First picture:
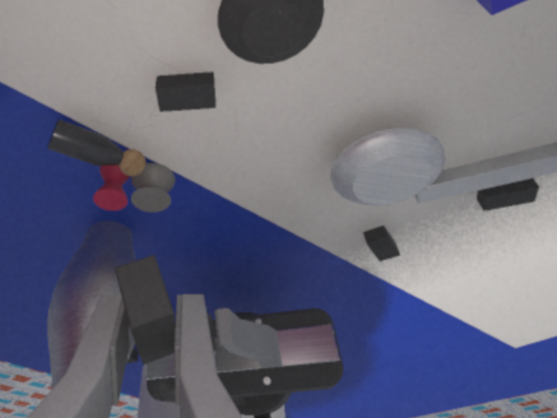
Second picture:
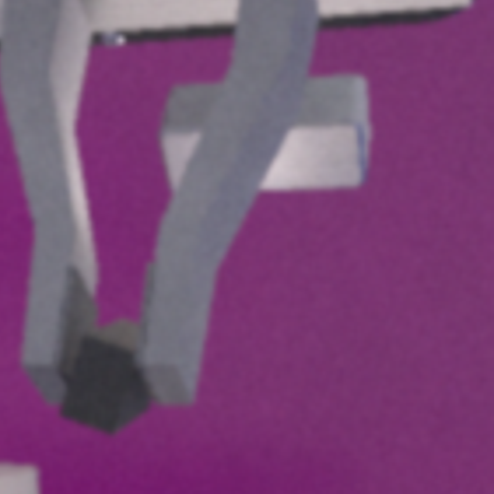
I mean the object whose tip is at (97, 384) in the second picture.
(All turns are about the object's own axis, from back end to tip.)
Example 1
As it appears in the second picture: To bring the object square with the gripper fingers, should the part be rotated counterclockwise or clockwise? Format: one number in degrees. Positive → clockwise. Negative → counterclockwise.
-20
